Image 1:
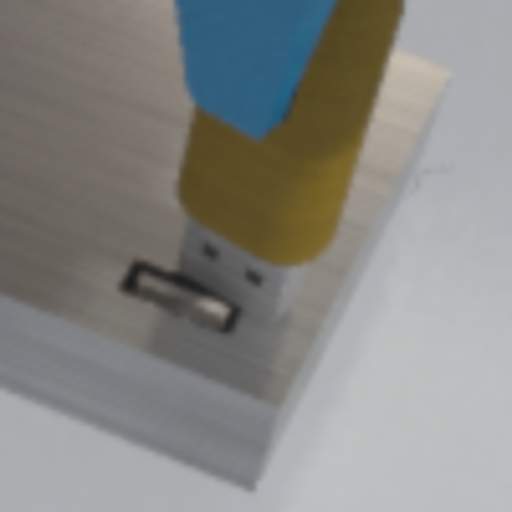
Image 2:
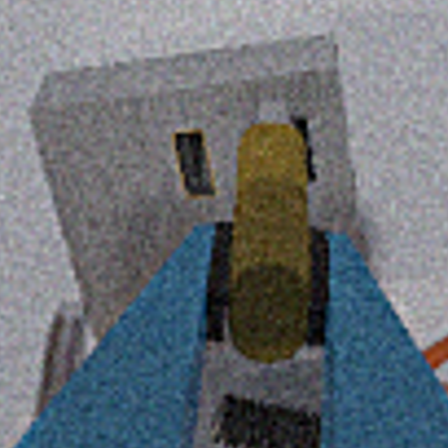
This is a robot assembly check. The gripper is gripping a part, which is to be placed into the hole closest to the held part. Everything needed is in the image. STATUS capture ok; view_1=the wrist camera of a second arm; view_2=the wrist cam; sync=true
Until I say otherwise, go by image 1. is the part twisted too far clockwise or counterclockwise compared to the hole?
clockwise
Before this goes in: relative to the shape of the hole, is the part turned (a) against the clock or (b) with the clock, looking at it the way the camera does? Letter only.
b
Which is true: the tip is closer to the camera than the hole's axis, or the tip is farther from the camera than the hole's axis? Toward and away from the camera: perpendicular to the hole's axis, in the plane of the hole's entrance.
farther
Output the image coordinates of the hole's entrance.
x=181, y=295
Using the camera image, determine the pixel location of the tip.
x=235, y=285
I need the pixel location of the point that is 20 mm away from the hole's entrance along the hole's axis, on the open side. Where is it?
x=214, y=166
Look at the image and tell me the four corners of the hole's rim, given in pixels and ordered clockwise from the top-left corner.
x=134, y=257, x=246, y=301, x=229, y=335, x=116, y=290
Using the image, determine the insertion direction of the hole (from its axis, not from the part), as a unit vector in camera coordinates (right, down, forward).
[-0.01, 0.57, 0.82]
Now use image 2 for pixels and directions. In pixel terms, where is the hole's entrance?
x=296, y=152
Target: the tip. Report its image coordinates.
x=270, y=132
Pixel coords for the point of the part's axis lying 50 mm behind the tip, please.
x=269, y=313
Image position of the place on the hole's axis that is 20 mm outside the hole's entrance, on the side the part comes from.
x=295, y=215
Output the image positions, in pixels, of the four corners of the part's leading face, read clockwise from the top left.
x=259, y=98, x=286, y=99, x=282, y=164, x=255, y=163
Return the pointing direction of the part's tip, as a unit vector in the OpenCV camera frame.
[0.02, -0.48, 0.88]
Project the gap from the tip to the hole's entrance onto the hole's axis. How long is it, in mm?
0.2 mm
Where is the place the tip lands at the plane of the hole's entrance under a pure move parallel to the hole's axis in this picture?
x=270, y=131
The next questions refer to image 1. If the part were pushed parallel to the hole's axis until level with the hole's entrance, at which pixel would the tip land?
x=234, y=286
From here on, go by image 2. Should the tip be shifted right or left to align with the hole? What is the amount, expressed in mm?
right, 4.5 mm
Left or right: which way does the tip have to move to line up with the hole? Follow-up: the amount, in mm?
right, 4.5 mm
